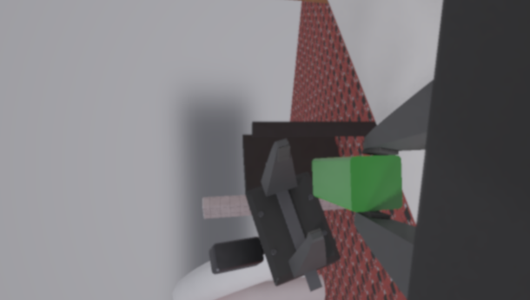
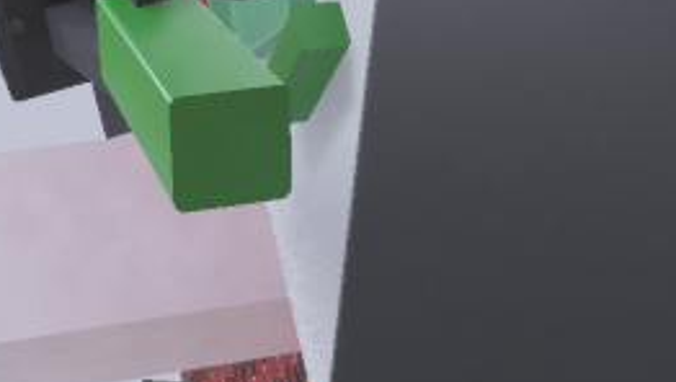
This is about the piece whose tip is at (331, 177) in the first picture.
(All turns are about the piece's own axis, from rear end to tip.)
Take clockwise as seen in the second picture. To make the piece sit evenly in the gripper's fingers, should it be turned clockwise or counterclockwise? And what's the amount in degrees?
counterclockwise, 9°

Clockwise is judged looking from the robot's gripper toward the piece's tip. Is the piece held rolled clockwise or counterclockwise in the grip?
counterclockwise

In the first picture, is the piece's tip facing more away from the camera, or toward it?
away

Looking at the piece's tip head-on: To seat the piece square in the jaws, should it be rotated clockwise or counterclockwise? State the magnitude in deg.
counterclockwise, 9°
